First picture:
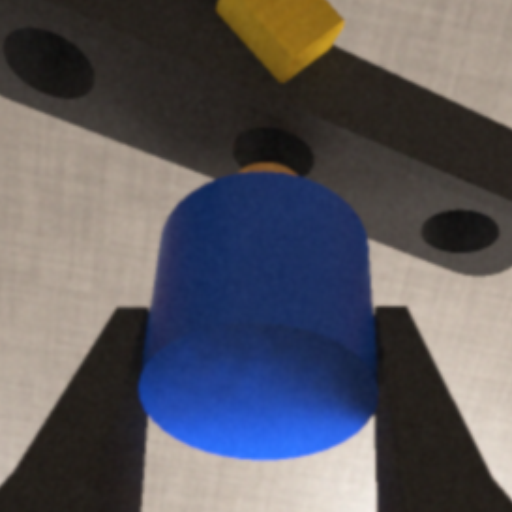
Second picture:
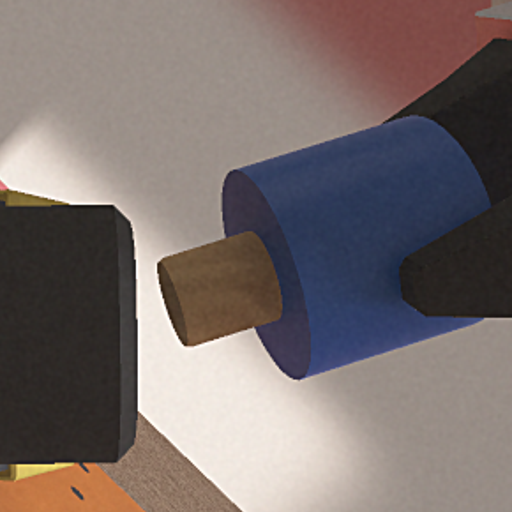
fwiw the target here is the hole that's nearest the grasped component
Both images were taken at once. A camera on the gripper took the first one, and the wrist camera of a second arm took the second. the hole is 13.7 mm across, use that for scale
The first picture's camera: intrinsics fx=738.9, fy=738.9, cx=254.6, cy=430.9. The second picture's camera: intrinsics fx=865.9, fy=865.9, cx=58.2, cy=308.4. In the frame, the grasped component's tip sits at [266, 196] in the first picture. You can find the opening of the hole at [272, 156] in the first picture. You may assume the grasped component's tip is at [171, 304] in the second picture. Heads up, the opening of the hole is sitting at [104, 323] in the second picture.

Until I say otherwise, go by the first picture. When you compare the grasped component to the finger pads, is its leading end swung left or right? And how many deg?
0°

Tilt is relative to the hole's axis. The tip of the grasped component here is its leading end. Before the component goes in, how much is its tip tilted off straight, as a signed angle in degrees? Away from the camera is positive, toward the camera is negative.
+16°

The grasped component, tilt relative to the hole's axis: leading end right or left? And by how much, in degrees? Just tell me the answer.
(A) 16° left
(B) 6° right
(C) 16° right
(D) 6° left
D

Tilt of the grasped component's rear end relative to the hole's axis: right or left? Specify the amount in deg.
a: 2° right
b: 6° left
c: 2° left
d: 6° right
d

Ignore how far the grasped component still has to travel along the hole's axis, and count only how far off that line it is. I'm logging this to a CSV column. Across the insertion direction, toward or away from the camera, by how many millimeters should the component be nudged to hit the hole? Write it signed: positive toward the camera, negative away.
-2.6

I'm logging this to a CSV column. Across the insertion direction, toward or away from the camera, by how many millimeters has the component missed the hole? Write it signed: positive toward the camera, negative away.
2.6
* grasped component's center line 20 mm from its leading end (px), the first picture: [262, 290]
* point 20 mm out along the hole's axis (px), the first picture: [251, 262]
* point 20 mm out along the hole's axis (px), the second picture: [247, 321]
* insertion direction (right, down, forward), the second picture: [-1.00, 0.01, 0.00]
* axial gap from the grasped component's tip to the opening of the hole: 9.5 mm
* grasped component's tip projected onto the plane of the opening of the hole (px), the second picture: [104, 304]
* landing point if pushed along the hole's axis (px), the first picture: [276, 146]

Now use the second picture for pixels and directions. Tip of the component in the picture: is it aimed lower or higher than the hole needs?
lower

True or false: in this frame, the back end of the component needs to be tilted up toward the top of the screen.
False
